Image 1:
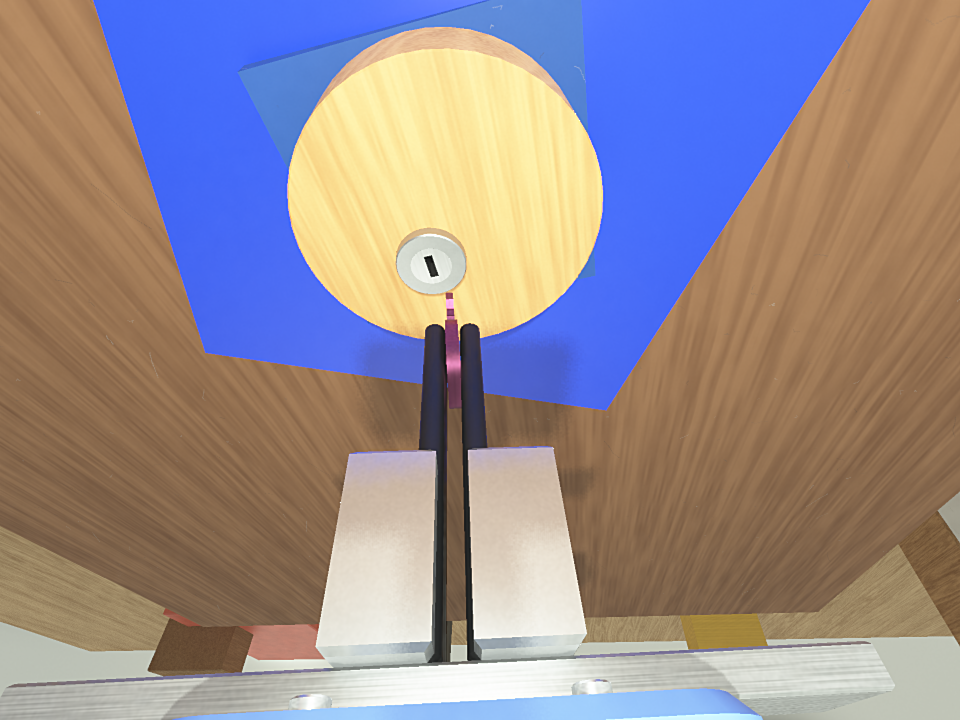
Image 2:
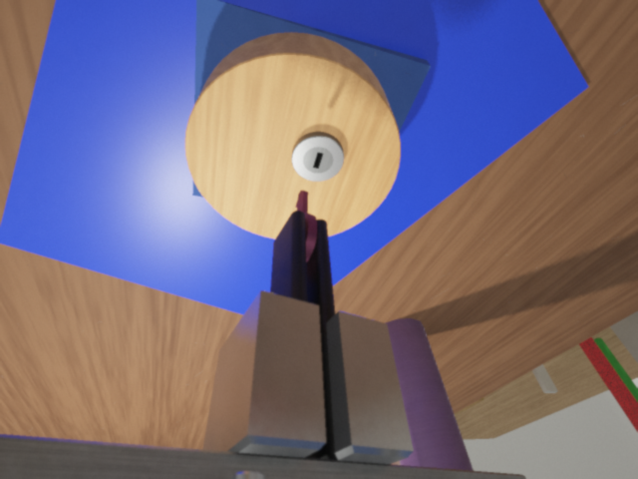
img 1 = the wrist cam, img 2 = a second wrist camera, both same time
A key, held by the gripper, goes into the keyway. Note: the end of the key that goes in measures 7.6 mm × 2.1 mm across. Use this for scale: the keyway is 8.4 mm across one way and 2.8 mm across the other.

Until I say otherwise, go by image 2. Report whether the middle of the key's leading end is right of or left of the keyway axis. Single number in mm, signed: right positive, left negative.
-7.2
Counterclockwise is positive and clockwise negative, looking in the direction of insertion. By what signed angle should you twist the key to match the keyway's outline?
+13°
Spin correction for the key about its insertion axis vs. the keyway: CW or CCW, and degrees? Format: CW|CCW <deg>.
CCW 13
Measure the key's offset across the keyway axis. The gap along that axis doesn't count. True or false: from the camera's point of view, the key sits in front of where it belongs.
False
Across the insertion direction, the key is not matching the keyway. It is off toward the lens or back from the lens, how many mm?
Back from the lens, 1.0 mm.
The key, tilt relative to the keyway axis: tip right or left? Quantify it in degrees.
Right, 2°
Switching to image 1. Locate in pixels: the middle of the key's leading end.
(449, 295)
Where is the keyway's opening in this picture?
(431, 266)
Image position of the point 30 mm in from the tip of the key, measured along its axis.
(453, 368)
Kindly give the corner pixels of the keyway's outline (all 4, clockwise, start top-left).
(423, 256), (431, 254), (438, 275), (430, 277)
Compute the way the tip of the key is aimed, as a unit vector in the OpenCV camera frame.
[-0.08, -0.70, 0.71]
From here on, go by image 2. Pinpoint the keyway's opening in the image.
(318, 160)
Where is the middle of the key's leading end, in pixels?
(301, 193)
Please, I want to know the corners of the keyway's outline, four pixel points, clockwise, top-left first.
(317, 151), (323, 153), (318, 168), (312, 167)
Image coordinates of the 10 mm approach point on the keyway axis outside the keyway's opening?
(318, 173)
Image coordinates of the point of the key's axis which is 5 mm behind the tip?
(301, 200)
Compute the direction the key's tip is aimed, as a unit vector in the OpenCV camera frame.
[0.00, -0.72, 0.70]
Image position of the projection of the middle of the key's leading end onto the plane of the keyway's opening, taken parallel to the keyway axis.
(302, 162)
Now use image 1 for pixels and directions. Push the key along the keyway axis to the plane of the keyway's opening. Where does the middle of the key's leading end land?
(448, 254)
